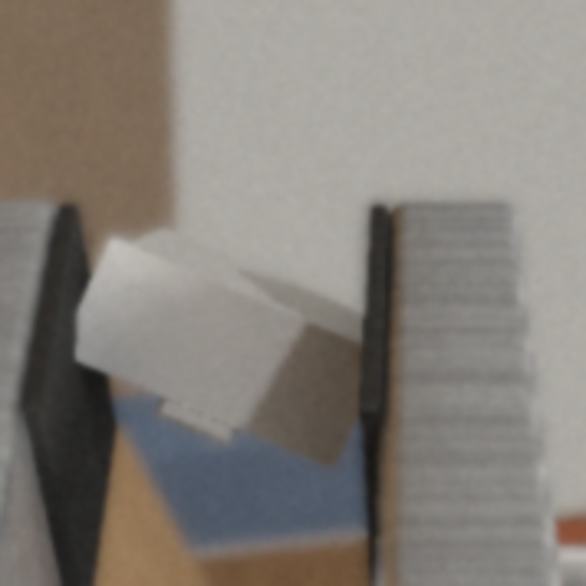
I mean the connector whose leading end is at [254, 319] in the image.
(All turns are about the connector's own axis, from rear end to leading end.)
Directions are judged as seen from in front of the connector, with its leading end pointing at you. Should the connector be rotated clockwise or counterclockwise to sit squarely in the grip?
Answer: Clockwise
